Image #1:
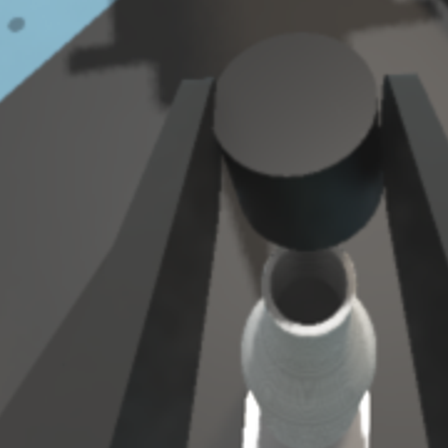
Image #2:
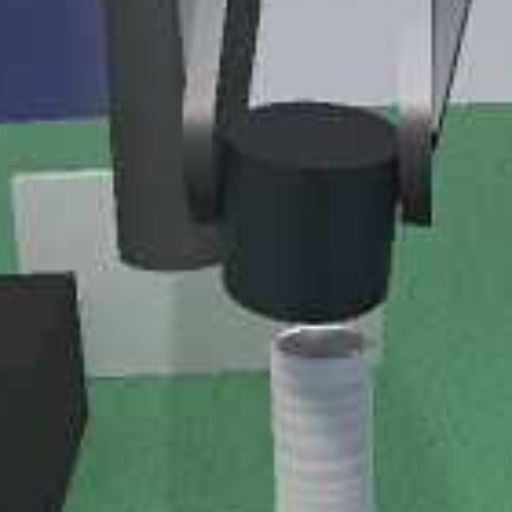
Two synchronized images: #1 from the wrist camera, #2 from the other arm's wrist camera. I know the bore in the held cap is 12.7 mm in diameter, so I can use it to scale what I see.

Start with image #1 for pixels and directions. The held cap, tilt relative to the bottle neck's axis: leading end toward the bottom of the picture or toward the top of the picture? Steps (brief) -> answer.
Leading end at [310, 180]
10 mm back along its center line: [300, 131]
If it were straight, that would be at [311, 147]
The difference has a component of 16.4 px toward the top of the picture
At about 9.37 px/mm, that's 16.4 / 9.37 = 1.8 mm
Its tail end leans asin(1.8 / 10) = 10° that way, so its leading end points toward the bottom of the picture
=> Down
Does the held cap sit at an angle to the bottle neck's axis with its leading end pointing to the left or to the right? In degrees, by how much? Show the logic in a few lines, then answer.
Leading end at [310, 180]
10 mm back along its center line: [300, 131]
If it were straight, that would be at [311, 147]
The difference has a component of 10.7 px to the left
At about 9.7 px/mm, that's 10.7 / 9.7 = 1.1 mm
Its tail end leans asin(1.1 / 10) = 6° that way, so its leading end points to the right
=> Right, 6°
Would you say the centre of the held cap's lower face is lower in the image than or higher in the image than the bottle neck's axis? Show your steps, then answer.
Leading end at [310, 180], bottle neck at [308, 283]
Gap along the axis ≈ 9.7 mm
Pushed straight on, it lands at [310, 206]
Its miss has a component of 76.7 px toward the top of the picture
Scale that way ≈ 8.76 px/mm
Offset = 76.7 / 8.76 = 8.8 mm
=> Higher
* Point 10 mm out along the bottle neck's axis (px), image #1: [308, 261]
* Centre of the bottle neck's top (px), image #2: [320, 342]
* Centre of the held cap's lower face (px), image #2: [305, 282]
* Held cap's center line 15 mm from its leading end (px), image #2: [314, 143]
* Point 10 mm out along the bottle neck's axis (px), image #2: [318, 253]
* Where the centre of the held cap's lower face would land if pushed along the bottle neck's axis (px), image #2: [308, 373]
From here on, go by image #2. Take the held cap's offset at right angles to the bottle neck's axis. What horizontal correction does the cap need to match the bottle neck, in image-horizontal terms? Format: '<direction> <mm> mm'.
right 1.4 mm
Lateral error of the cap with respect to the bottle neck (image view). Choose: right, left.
Left
